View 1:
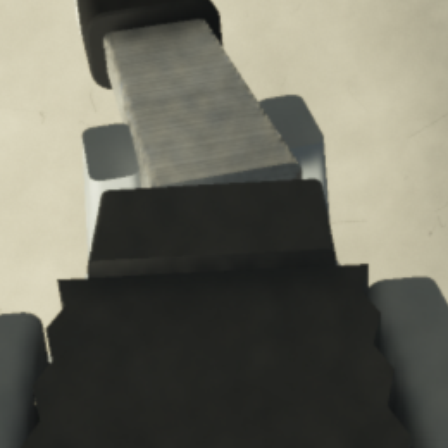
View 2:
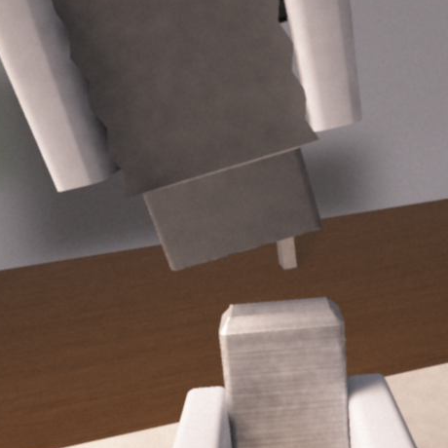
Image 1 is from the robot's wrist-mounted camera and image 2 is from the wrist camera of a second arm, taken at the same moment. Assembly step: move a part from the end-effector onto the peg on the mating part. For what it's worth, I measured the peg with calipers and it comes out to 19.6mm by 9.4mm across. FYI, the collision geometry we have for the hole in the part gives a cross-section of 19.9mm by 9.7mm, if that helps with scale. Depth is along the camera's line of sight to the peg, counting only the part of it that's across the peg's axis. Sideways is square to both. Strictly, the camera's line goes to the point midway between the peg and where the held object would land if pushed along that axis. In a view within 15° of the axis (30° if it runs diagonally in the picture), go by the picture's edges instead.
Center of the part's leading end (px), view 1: (214,236)
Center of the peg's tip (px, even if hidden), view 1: (233,214)
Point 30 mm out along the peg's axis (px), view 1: (303,368)
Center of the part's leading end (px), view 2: (247,236)
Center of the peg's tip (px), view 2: (279,306)
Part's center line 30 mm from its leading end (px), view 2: (187,54)
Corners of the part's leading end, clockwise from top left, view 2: (183,244), (314,205), (323,228), (170,272)
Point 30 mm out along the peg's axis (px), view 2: (264,118)
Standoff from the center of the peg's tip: 11.0 mm
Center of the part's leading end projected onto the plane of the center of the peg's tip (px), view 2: (253,299)
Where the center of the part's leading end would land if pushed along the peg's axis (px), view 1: (196,190)

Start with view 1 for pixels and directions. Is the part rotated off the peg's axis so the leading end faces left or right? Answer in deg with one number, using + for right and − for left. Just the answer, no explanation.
+13

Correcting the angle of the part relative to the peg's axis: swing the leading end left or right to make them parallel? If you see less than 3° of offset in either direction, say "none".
Left

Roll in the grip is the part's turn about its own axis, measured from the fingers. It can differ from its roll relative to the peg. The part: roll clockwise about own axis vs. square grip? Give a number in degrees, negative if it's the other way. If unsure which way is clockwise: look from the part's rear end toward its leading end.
0

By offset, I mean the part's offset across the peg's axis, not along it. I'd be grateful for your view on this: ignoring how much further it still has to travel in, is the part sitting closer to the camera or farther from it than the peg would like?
closer

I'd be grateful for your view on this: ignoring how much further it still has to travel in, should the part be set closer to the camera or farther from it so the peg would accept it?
farther

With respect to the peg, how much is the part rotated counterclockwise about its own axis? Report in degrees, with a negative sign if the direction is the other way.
-1

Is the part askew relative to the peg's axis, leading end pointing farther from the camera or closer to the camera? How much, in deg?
Closer, 1°

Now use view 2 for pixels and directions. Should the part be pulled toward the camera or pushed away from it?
pulled

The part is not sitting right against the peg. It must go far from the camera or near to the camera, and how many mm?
Near to the camera, by 4.4 mm.

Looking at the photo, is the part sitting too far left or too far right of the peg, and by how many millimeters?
Too far left, 4.2 mm
